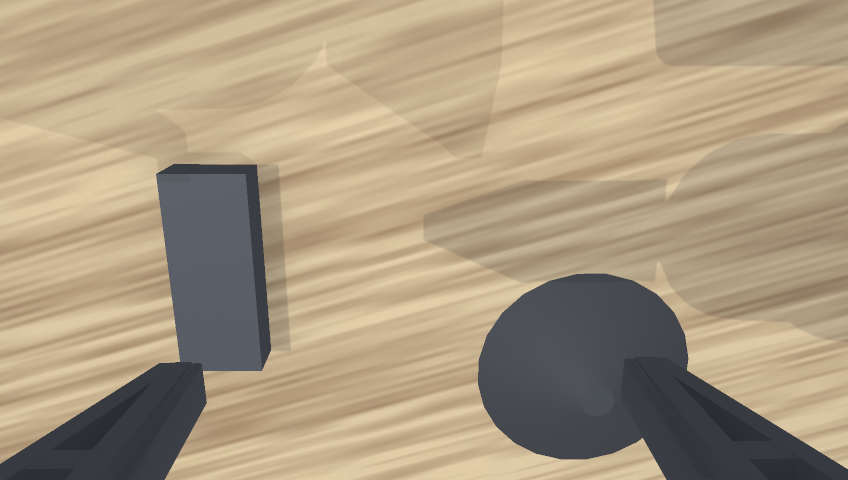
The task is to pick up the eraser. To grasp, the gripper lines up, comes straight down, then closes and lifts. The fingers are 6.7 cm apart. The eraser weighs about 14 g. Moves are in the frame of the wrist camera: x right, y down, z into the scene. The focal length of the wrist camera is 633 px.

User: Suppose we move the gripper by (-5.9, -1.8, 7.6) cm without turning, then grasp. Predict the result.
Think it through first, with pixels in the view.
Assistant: Open fingertips: (88, 256) and (328, 255)
Their height above the table: 0.7 cm
Way in: clear.
The fingers overlap it by 0.5 cm from their tips.
Width at the pads: 2.3 cm
Once gripped, the pads press on it head-on.
Weight: about 14 g
Center of mass: (218, 269), 0.4 cm horizontally from the middle of where it's gripped
The pads can hold that.
Answer: It's held firmly, and lifts cleanly.
